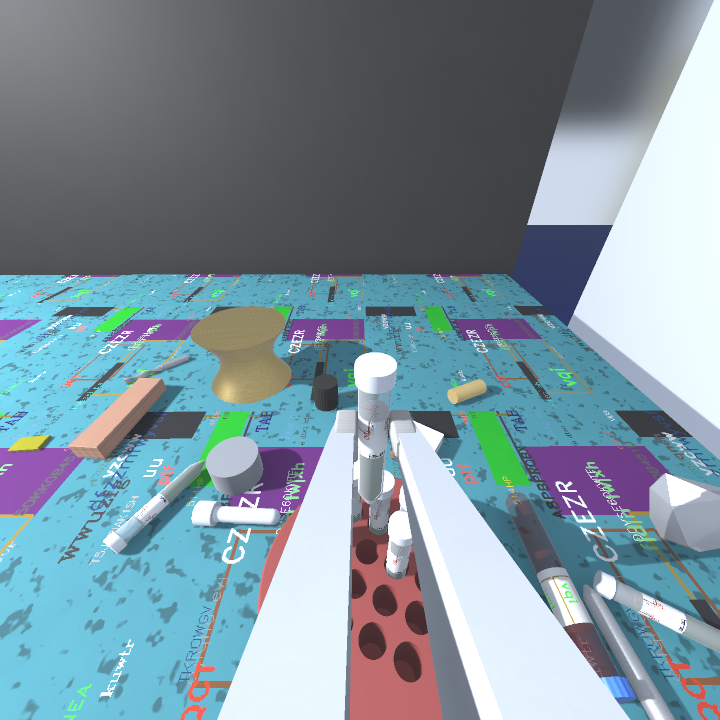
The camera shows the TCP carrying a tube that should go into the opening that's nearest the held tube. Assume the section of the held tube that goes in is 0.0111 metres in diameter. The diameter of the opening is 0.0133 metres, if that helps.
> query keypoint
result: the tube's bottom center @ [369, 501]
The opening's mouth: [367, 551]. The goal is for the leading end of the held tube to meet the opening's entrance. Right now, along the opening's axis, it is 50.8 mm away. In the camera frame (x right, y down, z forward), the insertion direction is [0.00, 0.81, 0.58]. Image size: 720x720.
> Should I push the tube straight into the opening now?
Yes. It's lined up and straight, so slide it straight in.
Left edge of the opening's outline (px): [355, 550]
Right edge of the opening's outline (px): [379, 552]
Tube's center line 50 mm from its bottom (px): [373, 425]
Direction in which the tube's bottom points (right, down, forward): [0.00, 0.81, 0.59]
